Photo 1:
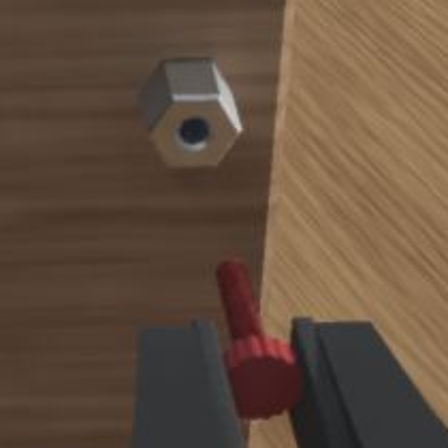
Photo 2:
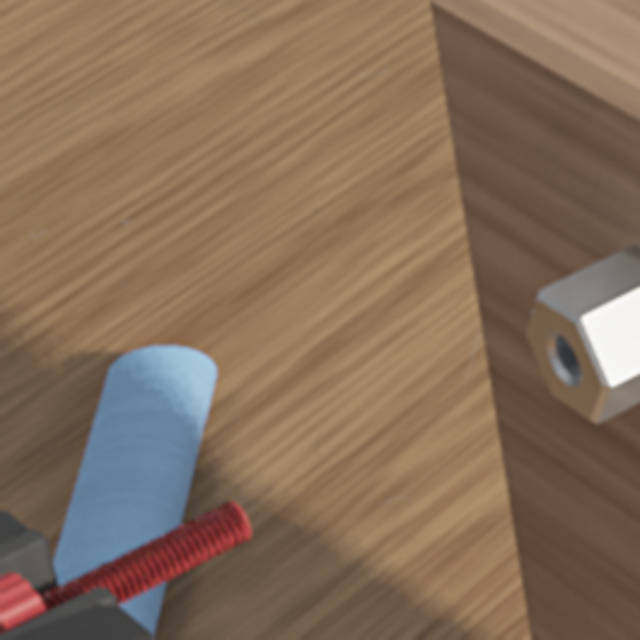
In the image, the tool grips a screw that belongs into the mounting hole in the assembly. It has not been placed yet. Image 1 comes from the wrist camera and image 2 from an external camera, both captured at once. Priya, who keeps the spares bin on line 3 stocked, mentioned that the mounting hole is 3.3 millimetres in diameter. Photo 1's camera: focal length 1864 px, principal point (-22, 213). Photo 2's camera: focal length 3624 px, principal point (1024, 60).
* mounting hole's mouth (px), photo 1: (194, 133)
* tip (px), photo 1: (230, 271)
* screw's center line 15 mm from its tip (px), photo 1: (256, 368)
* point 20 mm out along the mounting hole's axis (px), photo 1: (221, 237)
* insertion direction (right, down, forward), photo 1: [-0.03, -0.54, 0.84]
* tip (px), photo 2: (239, 520)
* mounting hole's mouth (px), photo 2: (564, 359)
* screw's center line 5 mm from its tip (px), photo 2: (172, 553)
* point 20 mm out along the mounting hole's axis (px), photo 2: (317, 482)
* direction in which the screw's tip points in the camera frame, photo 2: [0.74, -0.36, 0.56]
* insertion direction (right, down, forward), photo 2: [0.75, -0.36, 0.56]
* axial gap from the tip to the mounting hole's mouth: 26 mm
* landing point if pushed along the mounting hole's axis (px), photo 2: (563, 358)
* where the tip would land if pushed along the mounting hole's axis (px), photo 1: (194, 132)
